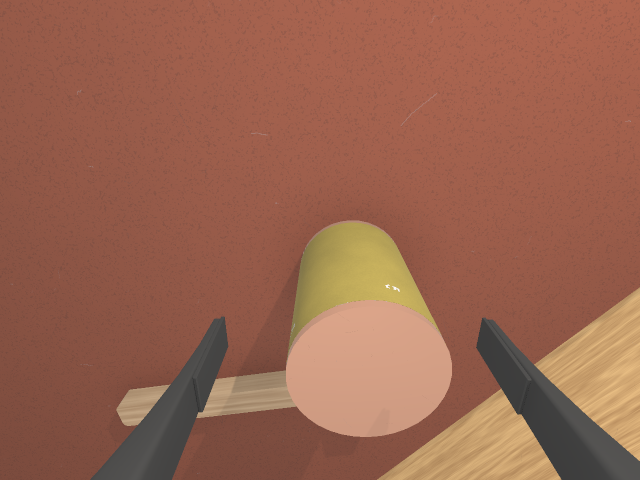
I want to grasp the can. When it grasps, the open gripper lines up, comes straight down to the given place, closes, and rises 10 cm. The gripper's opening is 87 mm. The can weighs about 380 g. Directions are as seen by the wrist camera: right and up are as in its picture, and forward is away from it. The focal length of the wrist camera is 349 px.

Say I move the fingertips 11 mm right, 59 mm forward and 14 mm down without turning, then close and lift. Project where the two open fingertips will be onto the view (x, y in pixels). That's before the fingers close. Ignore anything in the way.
(279, 329) and (448, 330)

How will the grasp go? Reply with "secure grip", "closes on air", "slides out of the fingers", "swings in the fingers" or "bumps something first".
secure grip
